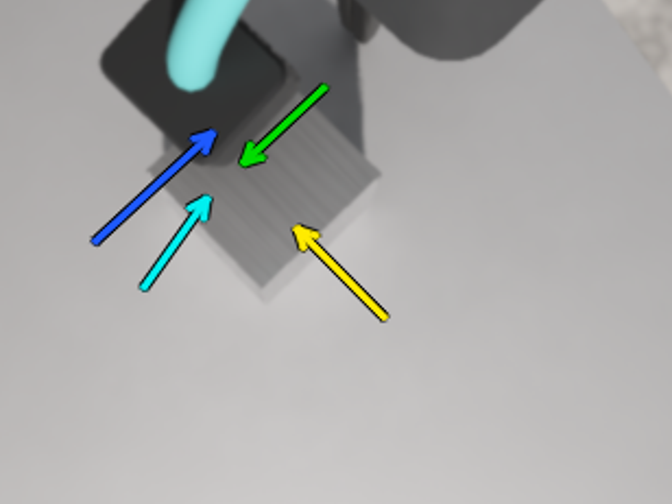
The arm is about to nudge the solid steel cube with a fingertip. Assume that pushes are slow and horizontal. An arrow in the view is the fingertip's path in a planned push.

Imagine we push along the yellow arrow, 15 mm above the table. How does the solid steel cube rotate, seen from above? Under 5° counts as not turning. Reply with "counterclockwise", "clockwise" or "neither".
neither
